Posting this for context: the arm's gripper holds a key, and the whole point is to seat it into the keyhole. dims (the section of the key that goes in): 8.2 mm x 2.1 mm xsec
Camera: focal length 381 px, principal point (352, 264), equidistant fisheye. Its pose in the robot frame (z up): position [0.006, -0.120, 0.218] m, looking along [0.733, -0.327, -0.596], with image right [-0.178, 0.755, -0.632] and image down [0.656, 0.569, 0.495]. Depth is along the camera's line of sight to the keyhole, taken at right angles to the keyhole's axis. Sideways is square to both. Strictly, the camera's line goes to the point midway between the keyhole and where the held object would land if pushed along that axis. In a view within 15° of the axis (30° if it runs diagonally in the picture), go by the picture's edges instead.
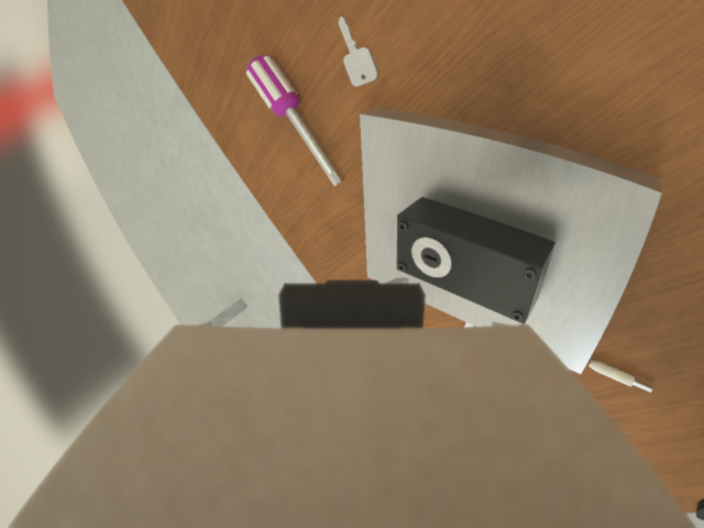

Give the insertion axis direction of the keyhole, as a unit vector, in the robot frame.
[0.00, 0.00, -1.00]

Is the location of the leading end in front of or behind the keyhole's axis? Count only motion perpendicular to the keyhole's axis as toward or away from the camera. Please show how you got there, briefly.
Leading end at (406, 279), keyhole at (430, 258)
Gap along the axis ≈ 29.7 mm
Pushed straight in, it lands at (433, 253)
Its miss has a component of 5.1 px toward the viewer
Scale that way ≈ 1.22 px/mm
Offset = 5.1 / 1.22 = 4.2 mm
=> in front

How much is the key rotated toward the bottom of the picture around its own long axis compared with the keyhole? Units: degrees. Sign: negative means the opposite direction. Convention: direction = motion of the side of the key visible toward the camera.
-11

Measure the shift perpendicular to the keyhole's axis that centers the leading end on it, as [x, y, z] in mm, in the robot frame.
[4.2, -0.3, 0.0]

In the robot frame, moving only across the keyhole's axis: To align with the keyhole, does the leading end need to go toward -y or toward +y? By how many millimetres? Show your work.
Move toward the bottom of the picture ≈ 0.8 mm, along [0.25, 0.97, 0.00]
Move away from the viewer ≈ 4.2 mm, along [0.97, -0.25, 0.00]
y: 0.8 × 0.97 + 4.2 × -0.25 = -0.3 mm
=> -y, 0.3 mm
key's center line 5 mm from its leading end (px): (401, 282)
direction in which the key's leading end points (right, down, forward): [0.67, -0.22, 0.71]
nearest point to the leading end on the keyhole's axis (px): (404, 284)
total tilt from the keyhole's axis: 18°
